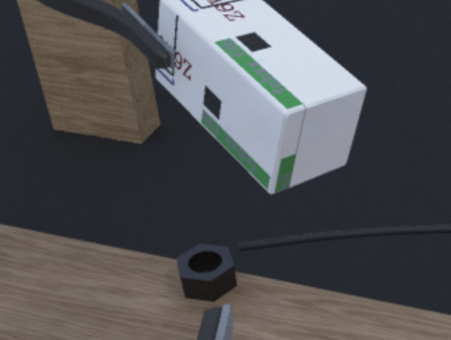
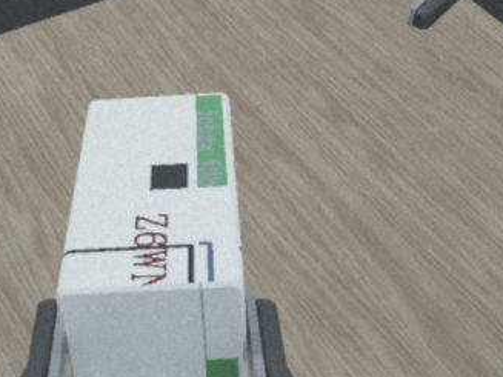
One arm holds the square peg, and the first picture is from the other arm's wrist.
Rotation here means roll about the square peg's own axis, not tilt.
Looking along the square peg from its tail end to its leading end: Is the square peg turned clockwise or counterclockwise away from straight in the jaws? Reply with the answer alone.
Counterclockwise
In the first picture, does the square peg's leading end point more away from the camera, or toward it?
Toward
